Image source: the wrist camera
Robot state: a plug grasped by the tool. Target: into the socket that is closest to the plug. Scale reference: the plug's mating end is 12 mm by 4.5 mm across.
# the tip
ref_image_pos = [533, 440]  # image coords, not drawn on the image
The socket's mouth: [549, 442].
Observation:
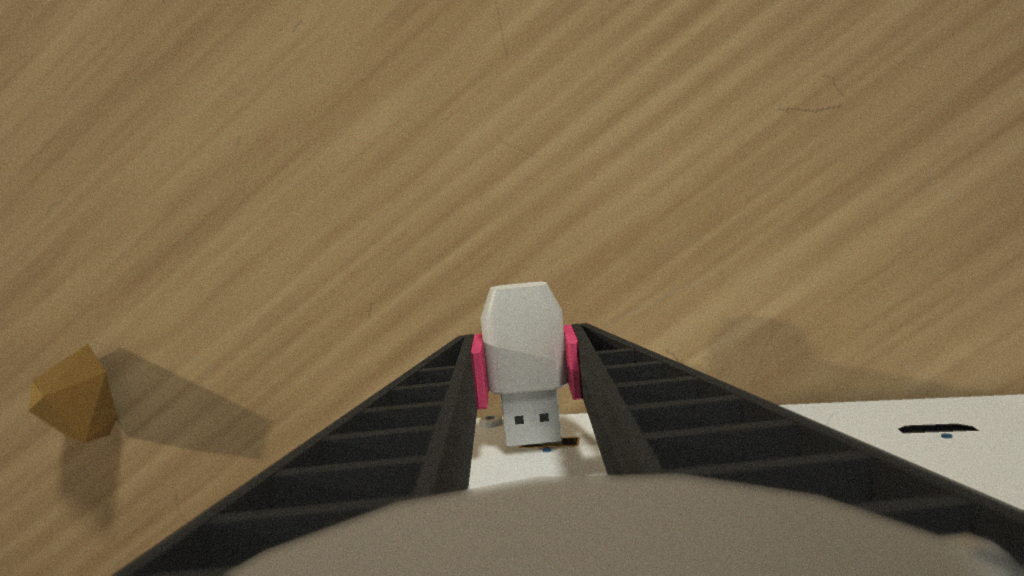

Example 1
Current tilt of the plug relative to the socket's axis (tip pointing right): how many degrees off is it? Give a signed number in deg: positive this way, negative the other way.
0.4

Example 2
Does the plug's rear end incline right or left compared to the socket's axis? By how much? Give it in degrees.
0.4 degrees left

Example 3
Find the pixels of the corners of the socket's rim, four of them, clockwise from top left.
[523, 439], [578, 437], [576, 445], [520, 447]

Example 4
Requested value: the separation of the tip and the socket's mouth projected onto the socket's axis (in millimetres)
2.3

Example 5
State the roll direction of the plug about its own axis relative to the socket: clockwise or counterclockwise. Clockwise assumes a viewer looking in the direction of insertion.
counterclockwise

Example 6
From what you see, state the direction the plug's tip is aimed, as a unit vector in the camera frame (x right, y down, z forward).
[0.10, 0.98, 0.14]

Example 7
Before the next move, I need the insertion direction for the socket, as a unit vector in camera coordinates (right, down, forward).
[0.09, 0.99, 0.12]

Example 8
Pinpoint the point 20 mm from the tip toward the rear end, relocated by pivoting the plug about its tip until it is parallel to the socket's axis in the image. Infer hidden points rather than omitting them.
[525, 350]

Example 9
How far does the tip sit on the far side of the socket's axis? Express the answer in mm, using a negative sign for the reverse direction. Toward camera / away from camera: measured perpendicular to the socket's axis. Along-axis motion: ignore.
-4.4

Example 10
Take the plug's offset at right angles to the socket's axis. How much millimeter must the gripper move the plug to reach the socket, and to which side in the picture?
3.4 mm to the right

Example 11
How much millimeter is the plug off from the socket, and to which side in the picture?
3.4 mm to the left
